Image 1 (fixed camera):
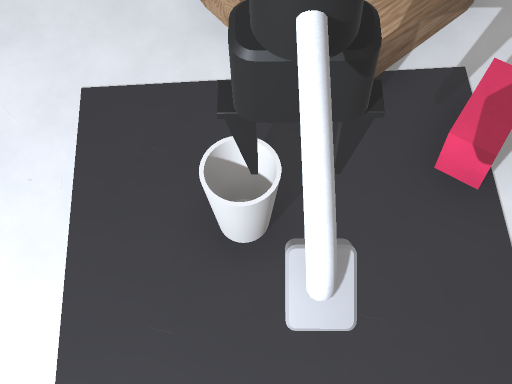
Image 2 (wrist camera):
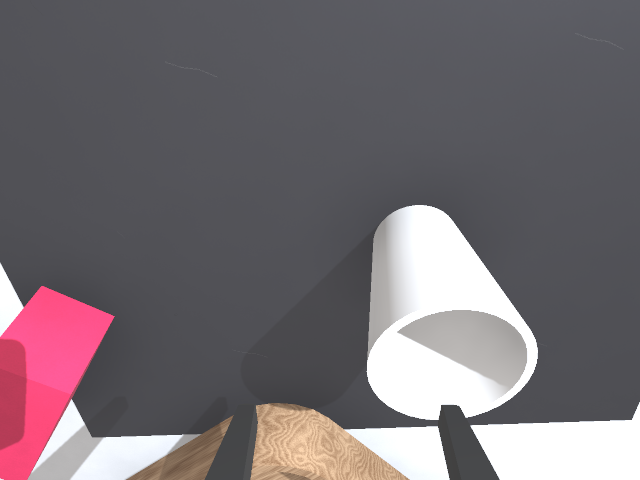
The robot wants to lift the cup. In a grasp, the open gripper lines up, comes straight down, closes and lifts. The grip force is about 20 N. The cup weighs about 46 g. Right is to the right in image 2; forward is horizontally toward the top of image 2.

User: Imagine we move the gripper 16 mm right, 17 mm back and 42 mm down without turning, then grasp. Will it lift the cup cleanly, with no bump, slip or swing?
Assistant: Yes.

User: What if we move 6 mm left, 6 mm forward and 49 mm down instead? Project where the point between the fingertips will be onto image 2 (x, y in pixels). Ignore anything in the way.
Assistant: (326, 288)

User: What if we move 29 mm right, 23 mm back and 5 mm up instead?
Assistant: (443, 479)

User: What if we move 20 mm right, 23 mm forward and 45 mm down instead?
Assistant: (404, 253)
